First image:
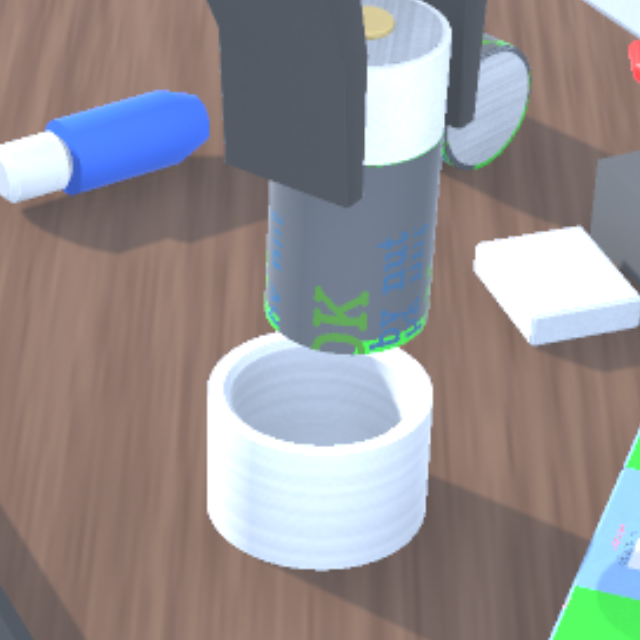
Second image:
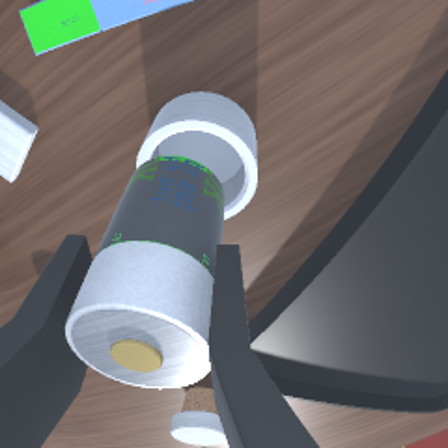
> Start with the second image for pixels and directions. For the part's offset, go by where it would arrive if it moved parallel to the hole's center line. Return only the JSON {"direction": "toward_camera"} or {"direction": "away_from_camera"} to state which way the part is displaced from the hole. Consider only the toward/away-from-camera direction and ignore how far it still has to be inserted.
{"direction": "toward_camera"}
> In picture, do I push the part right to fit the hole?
Yes
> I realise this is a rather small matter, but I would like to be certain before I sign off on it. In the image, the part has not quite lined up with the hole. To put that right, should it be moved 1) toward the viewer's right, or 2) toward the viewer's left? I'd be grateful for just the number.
1
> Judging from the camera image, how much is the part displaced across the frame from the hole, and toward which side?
4.1 mm toward the left
